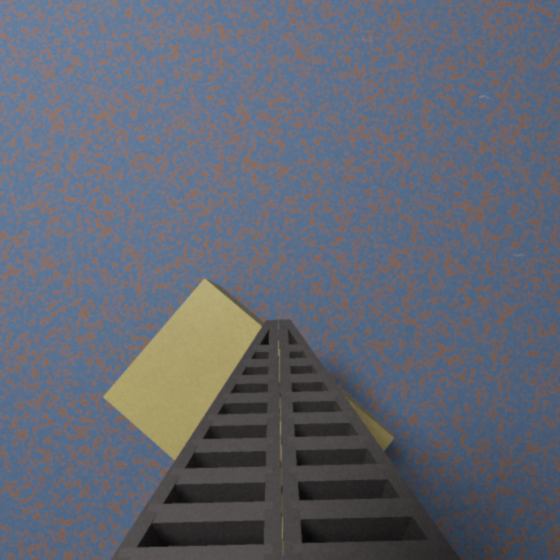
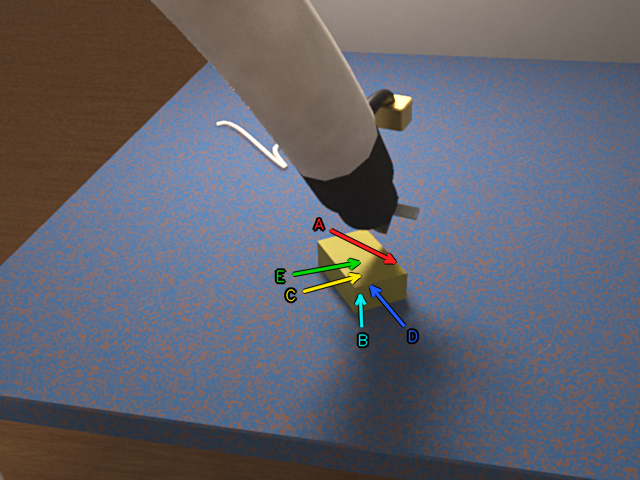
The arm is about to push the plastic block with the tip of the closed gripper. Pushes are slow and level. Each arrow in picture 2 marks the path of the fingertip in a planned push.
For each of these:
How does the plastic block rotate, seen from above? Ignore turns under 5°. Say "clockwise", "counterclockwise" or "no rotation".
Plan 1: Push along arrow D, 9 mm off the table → no rotation
